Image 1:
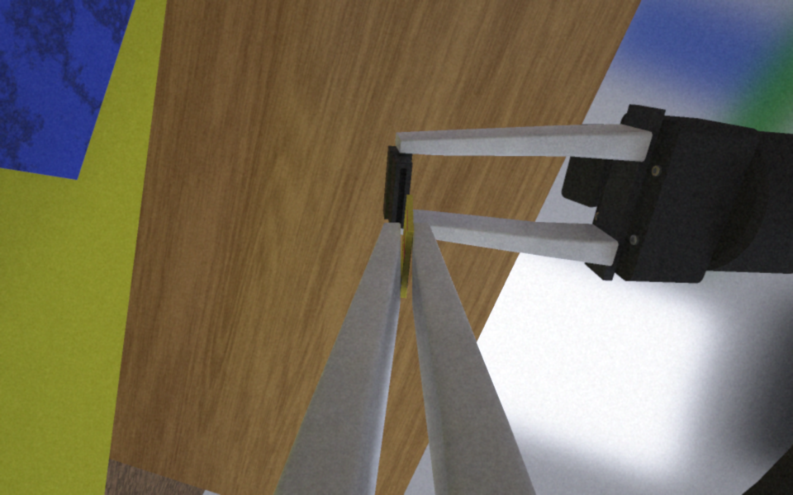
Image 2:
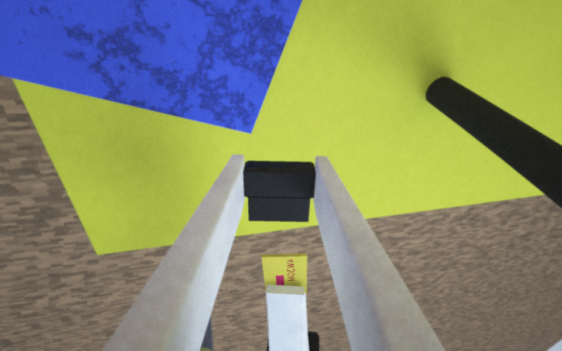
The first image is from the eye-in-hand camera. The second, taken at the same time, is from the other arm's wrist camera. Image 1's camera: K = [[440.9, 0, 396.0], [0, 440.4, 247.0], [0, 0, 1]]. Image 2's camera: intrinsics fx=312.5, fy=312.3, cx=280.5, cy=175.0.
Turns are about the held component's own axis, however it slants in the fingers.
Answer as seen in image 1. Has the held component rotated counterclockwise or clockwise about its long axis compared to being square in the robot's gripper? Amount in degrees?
clockwise, 5.2°
